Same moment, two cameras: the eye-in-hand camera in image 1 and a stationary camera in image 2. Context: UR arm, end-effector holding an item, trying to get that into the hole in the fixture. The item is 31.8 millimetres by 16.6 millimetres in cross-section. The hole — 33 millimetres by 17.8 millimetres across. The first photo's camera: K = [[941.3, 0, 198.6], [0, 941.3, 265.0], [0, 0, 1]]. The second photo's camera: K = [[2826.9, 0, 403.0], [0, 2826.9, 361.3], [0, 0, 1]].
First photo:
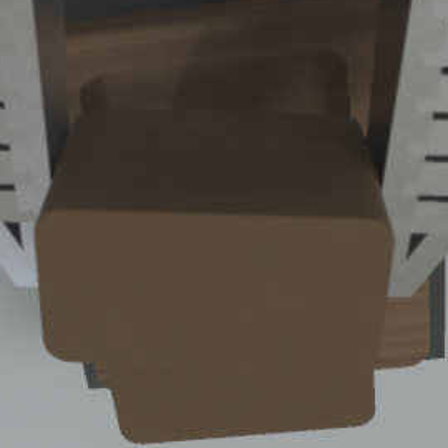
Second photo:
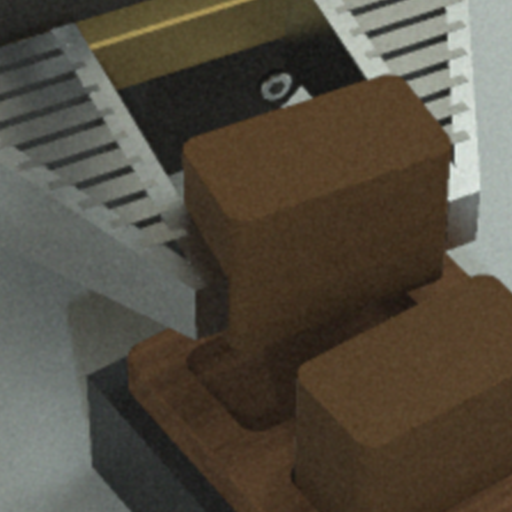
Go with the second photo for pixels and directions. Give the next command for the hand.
Turn the item 8° counterclockwise, as seen from its back end. Then guide it straight in.
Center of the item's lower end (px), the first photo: (216, 180)
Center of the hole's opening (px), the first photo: (218, 131)
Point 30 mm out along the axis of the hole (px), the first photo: (215, 254)
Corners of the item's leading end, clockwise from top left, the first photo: (71, 106), (365, 114), (350, 248), (79, 240)
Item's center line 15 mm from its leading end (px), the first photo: (213, 247)
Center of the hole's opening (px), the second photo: (314, 346)
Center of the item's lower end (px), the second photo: (315, 275)
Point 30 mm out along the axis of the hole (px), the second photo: (318, 188)
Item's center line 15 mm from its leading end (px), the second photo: (316, 194)
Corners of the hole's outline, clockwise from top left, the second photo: (177, 356), (372, 258), (449, 335), (251, 438)
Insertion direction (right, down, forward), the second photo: [-0.04, 0.67, 0.74]
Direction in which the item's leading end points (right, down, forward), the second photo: [-0.03, 0.67, 0.74]
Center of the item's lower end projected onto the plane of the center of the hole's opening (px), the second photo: (313, 345)
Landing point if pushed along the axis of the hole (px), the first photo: (217, 130)
